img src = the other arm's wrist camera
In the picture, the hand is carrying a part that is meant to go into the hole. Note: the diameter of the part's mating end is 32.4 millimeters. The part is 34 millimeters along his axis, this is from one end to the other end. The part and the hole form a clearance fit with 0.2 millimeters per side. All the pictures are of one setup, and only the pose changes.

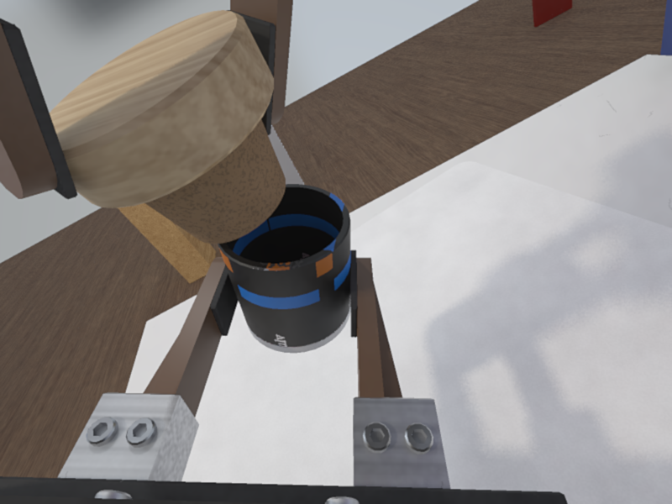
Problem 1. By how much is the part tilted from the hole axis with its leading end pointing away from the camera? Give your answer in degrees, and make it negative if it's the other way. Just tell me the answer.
2

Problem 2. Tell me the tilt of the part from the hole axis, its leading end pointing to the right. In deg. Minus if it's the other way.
20

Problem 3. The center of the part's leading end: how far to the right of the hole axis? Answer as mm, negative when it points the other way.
-11
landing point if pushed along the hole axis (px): (243, 222)

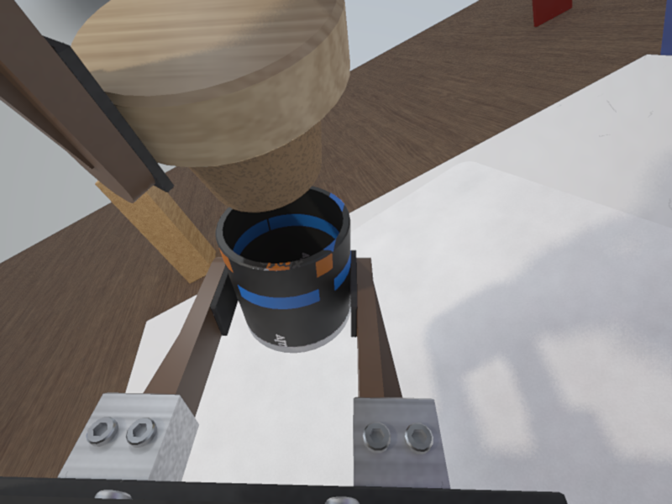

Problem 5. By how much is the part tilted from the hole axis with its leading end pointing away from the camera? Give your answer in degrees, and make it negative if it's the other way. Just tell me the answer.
13

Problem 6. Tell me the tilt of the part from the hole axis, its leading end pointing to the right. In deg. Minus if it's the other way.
8

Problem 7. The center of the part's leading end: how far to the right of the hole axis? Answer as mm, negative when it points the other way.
-2
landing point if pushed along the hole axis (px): (275, 218)

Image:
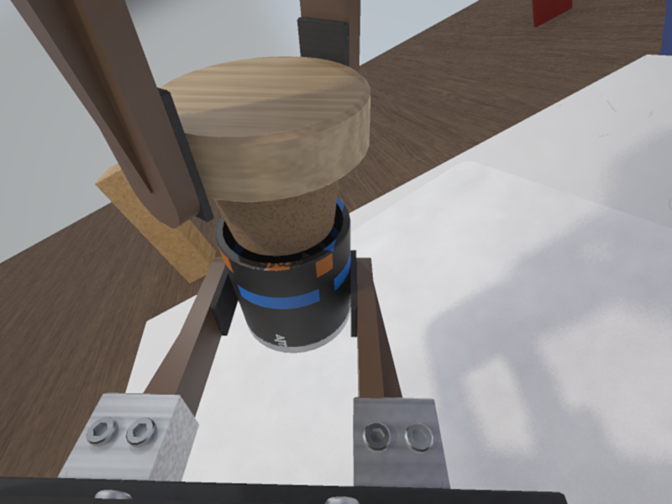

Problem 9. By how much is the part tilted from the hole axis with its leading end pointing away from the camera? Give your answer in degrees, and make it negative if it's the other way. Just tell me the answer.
0

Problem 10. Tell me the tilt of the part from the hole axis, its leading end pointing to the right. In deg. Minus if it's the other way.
0

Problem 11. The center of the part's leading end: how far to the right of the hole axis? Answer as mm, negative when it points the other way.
0
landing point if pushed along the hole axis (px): (283, 220)
